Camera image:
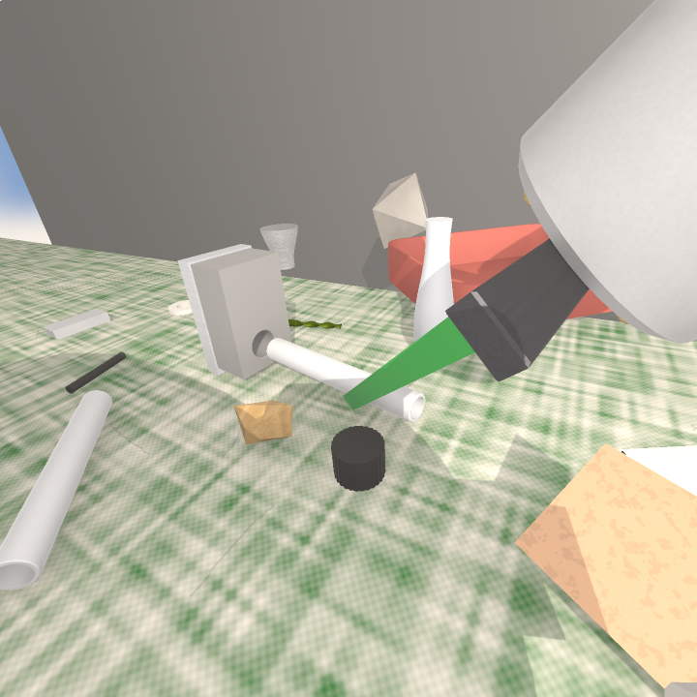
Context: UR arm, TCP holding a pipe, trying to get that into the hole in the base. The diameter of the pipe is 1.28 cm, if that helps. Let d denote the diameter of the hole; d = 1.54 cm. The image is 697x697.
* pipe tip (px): x=276, y=348
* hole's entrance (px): x=264, y=344
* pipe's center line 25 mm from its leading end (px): x=306, y=361
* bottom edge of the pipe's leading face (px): x=271, y=359
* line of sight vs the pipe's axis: 43 degrees
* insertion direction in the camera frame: [-0.80, -0.24, 0.55]
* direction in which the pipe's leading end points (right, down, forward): [-0.77, -0.26, 0.59]
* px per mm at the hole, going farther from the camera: 1.3
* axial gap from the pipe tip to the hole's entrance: 4.6 mm
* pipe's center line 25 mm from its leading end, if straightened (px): x=308, y=360
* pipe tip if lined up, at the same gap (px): x=269, y=346

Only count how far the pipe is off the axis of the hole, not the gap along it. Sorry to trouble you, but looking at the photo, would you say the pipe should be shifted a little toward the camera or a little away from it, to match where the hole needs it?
toward

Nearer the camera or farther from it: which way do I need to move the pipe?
Nearer the camera.

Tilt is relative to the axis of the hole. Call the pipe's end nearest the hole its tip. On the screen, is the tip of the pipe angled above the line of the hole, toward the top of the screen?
Yes

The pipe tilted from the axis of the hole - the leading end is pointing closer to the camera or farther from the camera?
farther

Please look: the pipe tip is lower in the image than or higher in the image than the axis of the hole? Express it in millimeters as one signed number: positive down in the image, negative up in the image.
0.1
